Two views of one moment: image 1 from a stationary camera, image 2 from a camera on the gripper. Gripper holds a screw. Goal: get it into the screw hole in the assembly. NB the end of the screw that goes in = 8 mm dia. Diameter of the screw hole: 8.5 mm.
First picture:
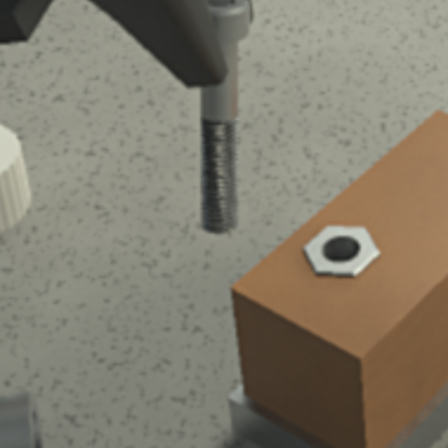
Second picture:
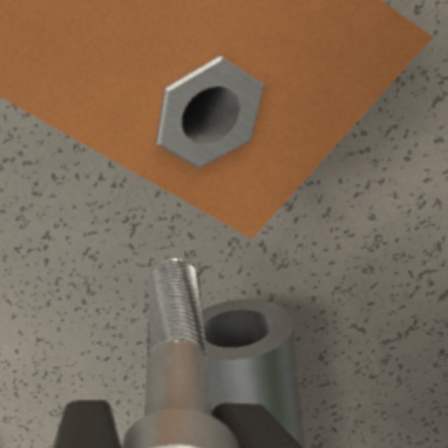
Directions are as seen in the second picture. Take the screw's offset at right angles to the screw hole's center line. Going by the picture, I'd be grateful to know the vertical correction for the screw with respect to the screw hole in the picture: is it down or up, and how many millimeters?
Up, 26.3 mm
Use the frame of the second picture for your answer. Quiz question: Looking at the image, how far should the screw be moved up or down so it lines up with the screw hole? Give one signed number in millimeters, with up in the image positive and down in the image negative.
+26.3 mm
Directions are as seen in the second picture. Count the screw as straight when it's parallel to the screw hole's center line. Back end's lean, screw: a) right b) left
b
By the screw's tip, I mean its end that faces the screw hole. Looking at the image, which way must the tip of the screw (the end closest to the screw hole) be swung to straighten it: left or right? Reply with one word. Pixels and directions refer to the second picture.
left
